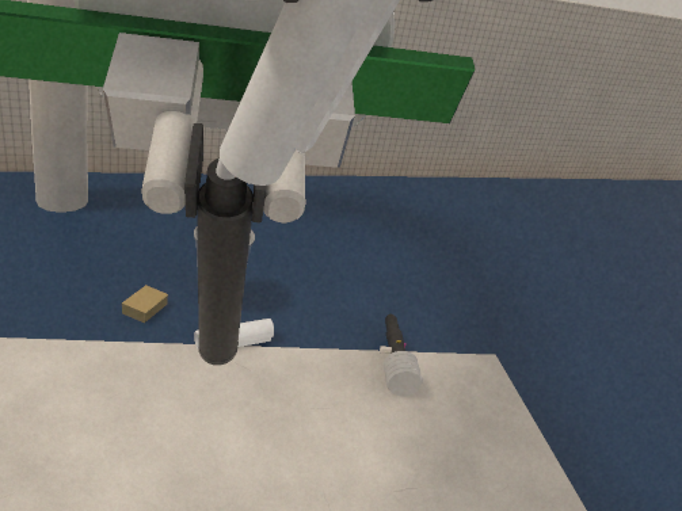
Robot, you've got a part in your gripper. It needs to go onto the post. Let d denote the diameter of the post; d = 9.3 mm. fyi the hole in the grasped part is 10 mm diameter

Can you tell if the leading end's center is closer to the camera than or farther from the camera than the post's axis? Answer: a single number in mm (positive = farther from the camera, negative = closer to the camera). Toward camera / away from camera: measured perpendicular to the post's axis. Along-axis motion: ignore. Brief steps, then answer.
Leading end at (250, 161), post at (227, 153)
Gap along the axis ≈ 3.2 mm
Pushed straight on, it lands at (249, 172)
Its miss has a component of 17.5 px closer to the camera
Scale that way ≈ 3.63 px/mm
Offset = 17.5 / 3.63 = 4.8 mm
=> -4.8

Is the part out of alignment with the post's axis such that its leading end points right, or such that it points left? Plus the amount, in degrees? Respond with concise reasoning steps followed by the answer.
Leading end at (250, 161)
30 mm back along its center line: (315, 34)
If it were straight, that would be at (263, 32)
The difference has a component of 53.5 px right
At about 6.23 px/mm, that's 53.5 / 6.23 = 8.6 mm
Its tail end leans asin(8.6 / 30) = 17° that way, so its leading end points left
=> Left, 17 degrees

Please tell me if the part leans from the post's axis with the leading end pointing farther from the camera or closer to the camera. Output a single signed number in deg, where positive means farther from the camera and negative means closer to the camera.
-7
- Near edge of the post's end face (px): (227, 158)
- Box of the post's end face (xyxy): [221, 148, 234, 158]
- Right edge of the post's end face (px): (234, 153)
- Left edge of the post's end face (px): (221, 152)
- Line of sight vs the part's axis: 51 degrees
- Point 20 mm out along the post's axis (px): (231, 76)
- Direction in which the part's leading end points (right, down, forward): [-0.43, 0.62, 0.65]
